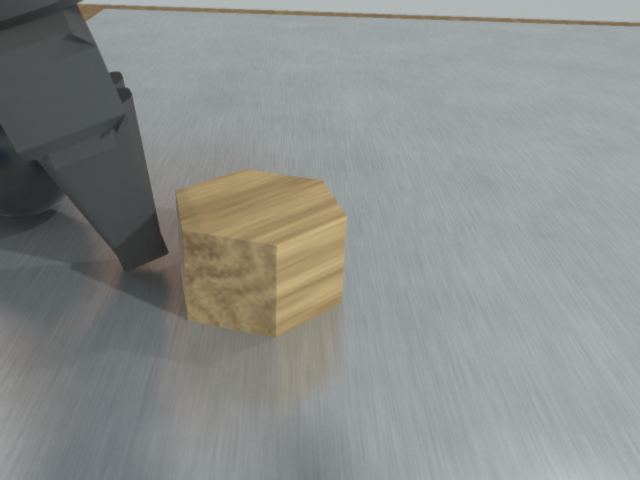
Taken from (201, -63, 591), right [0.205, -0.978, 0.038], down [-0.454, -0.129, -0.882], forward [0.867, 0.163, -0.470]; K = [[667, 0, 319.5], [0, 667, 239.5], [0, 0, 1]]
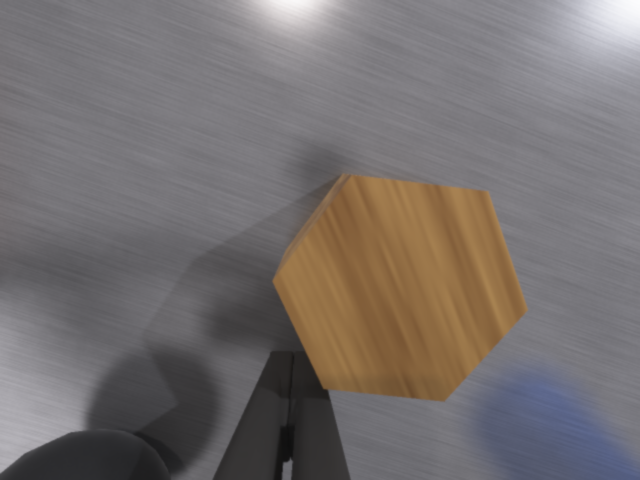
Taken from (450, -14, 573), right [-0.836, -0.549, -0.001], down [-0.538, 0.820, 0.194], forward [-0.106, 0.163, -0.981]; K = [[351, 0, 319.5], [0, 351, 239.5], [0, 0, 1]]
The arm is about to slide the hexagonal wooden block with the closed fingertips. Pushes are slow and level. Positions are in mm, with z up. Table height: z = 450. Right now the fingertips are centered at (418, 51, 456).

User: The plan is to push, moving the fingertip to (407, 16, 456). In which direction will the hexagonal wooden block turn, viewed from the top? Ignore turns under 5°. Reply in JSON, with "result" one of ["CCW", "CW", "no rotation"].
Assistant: {"result": "CCW"}
